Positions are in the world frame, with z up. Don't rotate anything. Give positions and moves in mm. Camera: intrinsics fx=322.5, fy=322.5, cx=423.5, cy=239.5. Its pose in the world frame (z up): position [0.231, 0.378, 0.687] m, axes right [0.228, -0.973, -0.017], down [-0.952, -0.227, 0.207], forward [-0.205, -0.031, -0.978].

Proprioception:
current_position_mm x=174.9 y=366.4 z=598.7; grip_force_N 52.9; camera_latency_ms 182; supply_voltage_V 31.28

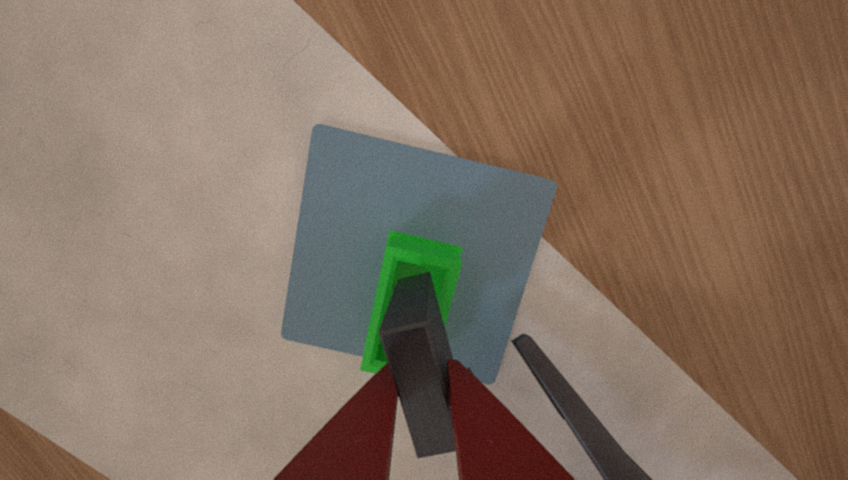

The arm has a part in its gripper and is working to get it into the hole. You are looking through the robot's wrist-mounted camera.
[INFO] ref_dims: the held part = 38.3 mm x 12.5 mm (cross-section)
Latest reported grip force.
52.9 N
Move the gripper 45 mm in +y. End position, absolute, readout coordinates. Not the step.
x=174.9 y=411.4 z=598.7
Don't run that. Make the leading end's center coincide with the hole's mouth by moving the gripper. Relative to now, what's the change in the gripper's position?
x=-4.4 y=6.6 z=-6.5
